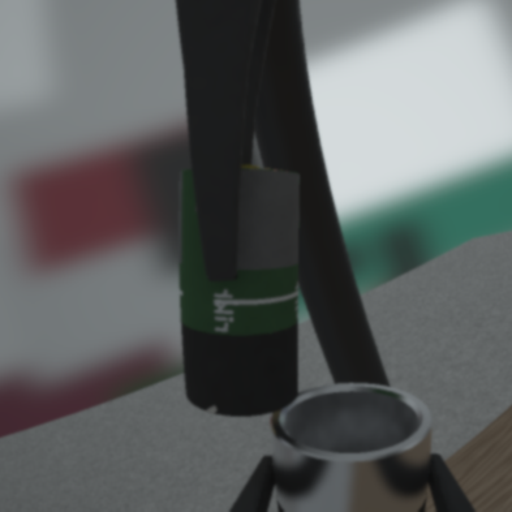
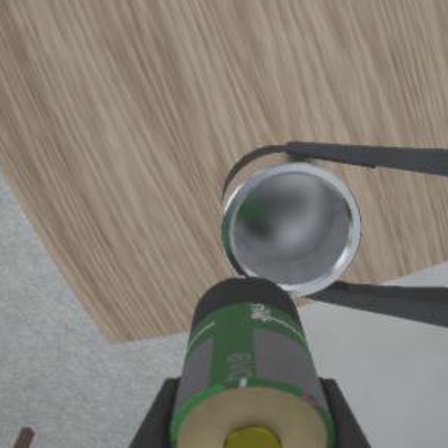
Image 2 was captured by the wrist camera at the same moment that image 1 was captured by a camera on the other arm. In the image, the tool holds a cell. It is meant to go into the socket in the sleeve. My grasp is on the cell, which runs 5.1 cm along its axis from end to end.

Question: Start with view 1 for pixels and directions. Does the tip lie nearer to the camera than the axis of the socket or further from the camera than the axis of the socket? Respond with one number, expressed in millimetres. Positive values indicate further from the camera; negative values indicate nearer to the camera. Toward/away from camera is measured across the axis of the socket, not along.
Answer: 10.4

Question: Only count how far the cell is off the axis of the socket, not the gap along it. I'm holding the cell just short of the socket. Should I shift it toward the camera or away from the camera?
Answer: I should shift it toward the camera.

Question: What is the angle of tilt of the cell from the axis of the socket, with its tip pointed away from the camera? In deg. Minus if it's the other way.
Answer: -1

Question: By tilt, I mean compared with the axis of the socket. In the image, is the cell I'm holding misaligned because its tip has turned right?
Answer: No

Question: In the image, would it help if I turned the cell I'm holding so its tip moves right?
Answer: Yes
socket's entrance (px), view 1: (351, 415)
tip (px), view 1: (242, 392)
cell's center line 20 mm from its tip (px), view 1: (239, 309)
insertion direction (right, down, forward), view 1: [0.02, 1.00, 0.00]
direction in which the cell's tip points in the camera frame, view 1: [-0.01, 1.00, -0.02]
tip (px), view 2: (246, 323)
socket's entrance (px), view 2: (292, 232)
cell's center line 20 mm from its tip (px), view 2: (247, 361)
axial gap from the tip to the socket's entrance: 1.4 mm
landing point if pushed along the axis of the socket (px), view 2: (245, 321)
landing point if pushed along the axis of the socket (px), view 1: (242, 397)

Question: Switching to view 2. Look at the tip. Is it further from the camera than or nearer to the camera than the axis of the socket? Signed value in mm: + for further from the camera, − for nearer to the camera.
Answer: 20.3

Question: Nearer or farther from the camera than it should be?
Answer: farther

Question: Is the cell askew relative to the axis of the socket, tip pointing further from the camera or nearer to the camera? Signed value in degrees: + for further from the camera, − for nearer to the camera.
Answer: 2

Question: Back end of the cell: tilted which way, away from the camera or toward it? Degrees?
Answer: Toward the camera, 2°
